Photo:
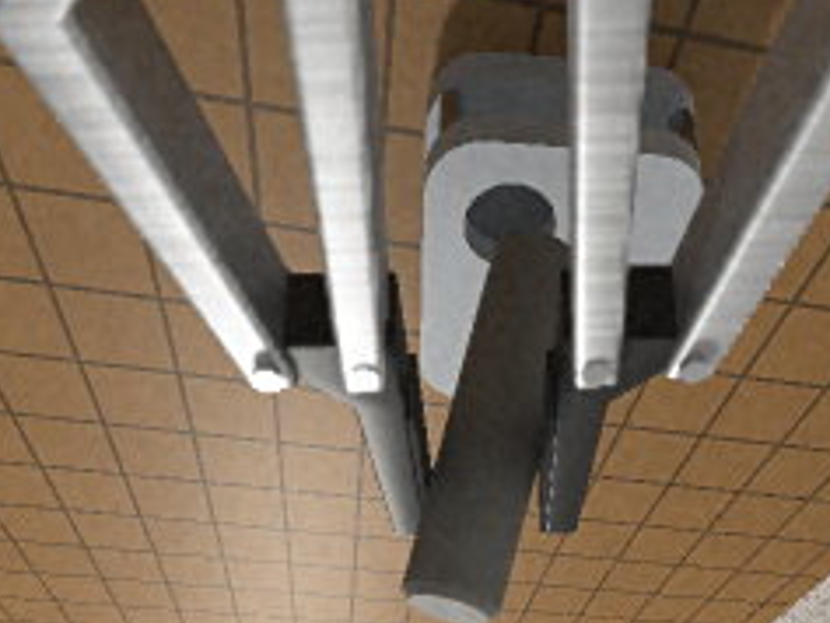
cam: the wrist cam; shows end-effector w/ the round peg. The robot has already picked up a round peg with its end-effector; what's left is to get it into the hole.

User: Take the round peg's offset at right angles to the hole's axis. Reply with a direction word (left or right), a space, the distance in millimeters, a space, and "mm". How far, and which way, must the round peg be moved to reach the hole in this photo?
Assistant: left 6.6 mm

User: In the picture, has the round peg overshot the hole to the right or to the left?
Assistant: It has overshot to the right.

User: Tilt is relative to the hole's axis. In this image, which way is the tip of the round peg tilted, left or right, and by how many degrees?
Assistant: Right, 15 degrees

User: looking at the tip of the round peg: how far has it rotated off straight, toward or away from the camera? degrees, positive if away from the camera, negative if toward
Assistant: -8°

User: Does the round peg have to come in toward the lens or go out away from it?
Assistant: out

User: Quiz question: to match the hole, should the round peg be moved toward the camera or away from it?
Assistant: Away from it

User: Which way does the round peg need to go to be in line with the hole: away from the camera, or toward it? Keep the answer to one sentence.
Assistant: It needs to go away from the camera.
